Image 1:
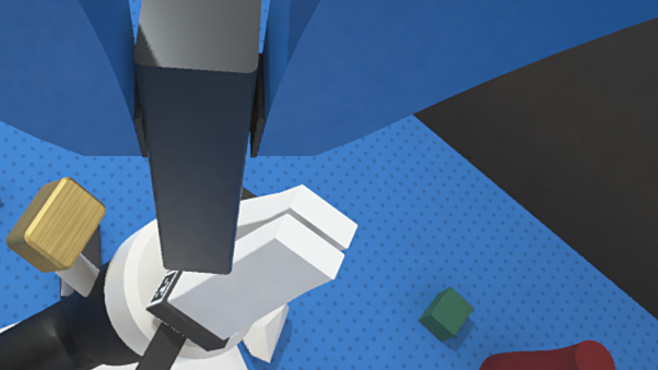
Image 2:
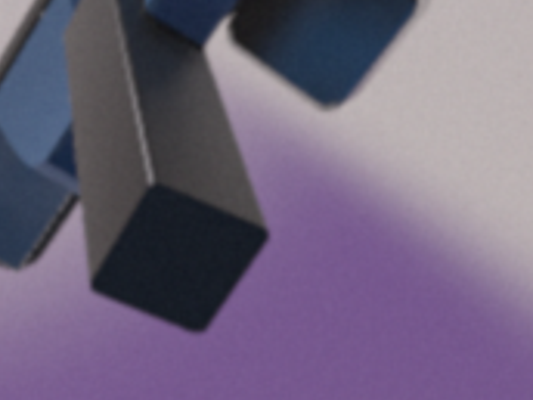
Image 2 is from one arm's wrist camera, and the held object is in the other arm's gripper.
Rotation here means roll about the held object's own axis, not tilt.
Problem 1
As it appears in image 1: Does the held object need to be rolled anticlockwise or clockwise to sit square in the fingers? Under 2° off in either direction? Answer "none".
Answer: Anticlockwise
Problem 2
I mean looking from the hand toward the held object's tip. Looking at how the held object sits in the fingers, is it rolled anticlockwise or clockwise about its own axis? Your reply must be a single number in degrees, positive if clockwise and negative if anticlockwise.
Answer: 5
